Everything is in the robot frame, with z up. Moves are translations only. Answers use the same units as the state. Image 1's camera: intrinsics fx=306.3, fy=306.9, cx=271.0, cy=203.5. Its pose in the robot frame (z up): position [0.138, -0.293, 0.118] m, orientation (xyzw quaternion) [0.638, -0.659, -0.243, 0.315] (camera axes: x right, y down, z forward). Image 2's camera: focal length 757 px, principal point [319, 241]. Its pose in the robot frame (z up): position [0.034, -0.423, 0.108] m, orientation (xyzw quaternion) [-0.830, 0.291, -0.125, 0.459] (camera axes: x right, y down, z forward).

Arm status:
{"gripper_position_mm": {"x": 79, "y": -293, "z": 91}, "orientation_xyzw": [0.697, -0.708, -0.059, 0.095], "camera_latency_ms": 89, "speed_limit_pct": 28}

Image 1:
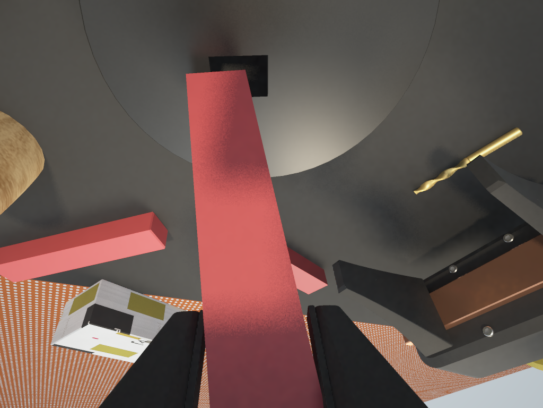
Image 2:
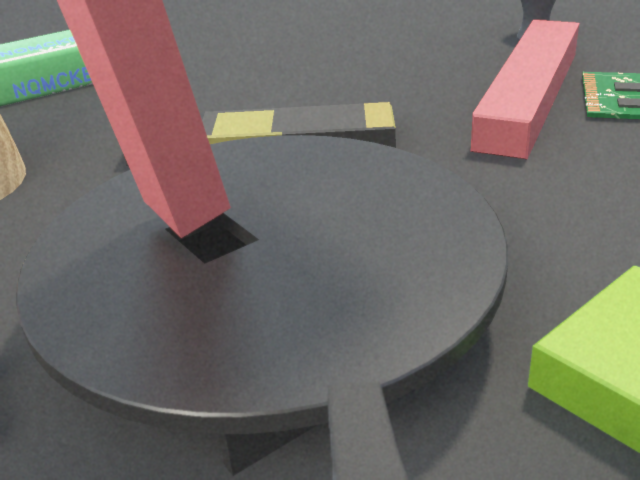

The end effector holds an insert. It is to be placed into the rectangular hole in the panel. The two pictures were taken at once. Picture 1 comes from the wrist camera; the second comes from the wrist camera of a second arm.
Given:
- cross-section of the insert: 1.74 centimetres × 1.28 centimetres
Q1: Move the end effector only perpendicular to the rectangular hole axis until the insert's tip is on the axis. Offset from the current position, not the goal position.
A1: {"x": 1, "y": -7, "z": 0}
